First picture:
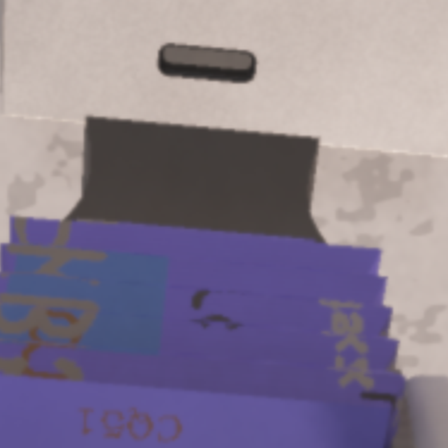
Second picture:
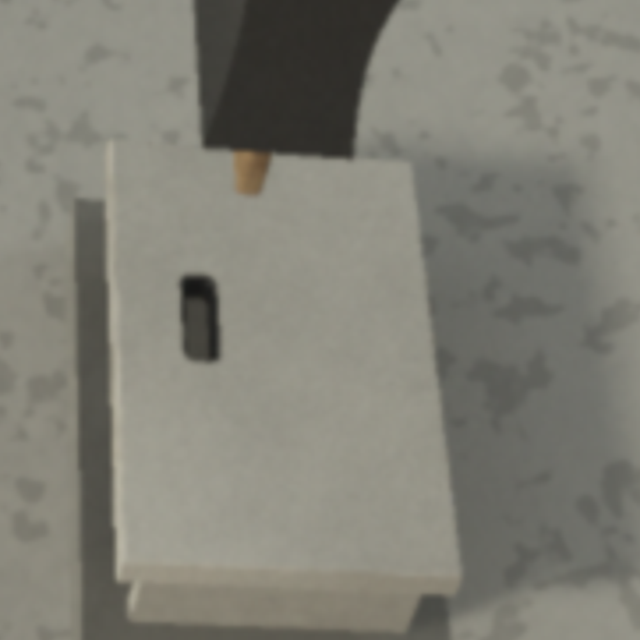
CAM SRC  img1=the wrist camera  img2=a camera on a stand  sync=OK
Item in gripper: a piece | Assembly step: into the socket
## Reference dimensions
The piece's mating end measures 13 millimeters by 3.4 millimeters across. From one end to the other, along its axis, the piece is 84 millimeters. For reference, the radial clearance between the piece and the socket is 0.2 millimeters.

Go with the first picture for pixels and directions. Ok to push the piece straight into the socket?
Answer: Yes. It's lined up and straight, so slide it straight in.
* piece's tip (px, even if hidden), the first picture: (200, 146)
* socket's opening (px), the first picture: (207, 63)
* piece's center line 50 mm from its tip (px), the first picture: (186, 332)
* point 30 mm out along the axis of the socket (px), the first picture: (201, 136)
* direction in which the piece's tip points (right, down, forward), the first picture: [0.00, -0.48, 0.88]
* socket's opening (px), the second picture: (200, 317)
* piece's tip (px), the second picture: (245, 157)
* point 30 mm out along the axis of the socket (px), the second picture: (241, 174)
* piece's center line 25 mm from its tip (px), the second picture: (283, 23)
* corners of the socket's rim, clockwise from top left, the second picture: (184, 277), (211, 279), (216, 359), (188, 357)
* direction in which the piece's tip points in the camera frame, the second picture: [-0.22, 0.68, 0.70]
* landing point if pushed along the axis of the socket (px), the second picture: (200, 317)
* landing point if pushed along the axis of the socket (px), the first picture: (207, 63)
